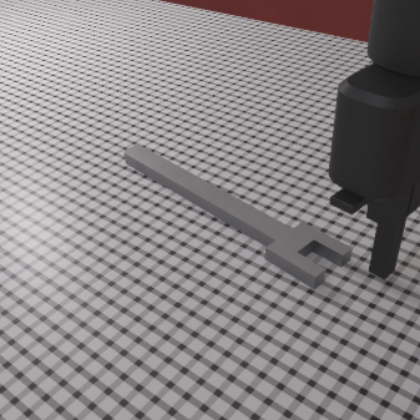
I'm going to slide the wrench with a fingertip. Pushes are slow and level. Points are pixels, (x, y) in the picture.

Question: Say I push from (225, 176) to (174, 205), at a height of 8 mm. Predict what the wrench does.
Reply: It slides, and turns counterclockwise by about 25° (seen from above).
